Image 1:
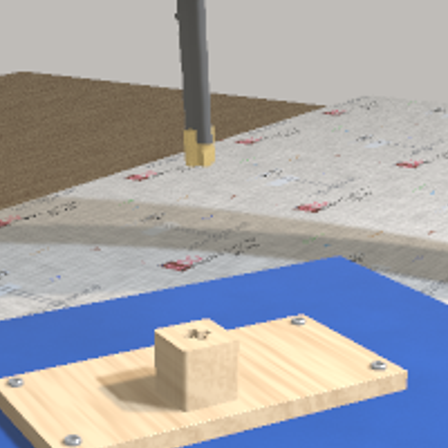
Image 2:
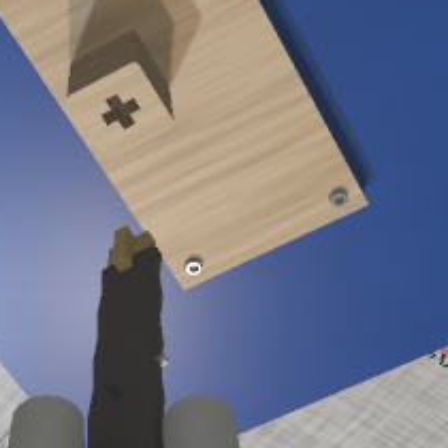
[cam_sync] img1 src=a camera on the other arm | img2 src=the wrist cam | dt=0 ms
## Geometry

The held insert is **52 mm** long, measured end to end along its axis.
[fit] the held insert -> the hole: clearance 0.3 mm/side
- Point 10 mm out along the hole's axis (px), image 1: (196, 298)
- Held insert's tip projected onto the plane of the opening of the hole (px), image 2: (128, 115)
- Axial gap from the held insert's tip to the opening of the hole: 44.6 mm
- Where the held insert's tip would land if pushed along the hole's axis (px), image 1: (199, 332)
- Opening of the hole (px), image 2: (120, 111)

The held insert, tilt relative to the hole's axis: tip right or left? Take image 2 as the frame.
Right

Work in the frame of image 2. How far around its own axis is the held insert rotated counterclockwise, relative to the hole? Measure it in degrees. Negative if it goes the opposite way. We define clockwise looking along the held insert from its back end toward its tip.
1
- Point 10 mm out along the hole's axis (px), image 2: (120, 135)
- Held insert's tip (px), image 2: (132, 244)

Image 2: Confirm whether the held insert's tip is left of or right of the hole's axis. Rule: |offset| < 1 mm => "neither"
Right
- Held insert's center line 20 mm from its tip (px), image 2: (129, 322)

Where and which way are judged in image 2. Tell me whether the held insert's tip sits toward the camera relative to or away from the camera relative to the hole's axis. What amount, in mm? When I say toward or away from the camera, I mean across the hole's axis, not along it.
0.8 mm away
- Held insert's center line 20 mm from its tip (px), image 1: (195, 82)
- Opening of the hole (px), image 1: (196, 334)
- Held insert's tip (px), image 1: (200, 163)

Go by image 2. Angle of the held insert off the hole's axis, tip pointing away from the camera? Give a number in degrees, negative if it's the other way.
4

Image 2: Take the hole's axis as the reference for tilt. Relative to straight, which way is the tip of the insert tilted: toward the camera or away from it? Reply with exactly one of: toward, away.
away
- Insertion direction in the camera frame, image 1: [0.02, 0.93, 0.36]

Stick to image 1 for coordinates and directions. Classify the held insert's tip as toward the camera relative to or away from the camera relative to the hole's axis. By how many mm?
1.5 mm away

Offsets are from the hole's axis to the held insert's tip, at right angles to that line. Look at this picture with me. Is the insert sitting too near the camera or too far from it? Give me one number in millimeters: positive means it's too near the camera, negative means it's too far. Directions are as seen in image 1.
-1.5 mm
